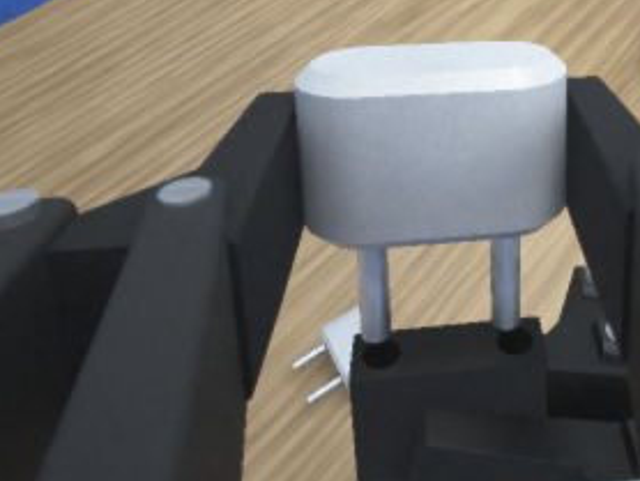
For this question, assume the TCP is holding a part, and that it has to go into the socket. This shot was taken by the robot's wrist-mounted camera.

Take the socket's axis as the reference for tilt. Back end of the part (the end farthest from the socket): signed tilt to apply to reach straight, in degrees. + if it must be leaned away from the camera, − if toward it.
-7°

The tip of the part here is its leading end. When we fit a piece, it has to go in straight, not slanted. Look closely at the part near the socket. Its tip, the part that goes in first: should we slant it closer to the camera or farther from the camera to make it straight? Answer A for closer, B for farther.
B

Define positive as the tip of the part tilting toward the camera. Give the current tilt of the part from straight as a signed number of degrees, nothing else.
7

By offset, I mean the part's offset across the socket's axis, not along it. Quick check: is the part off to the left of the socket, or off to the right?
It's off to the left.

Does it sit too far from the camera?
Yes.
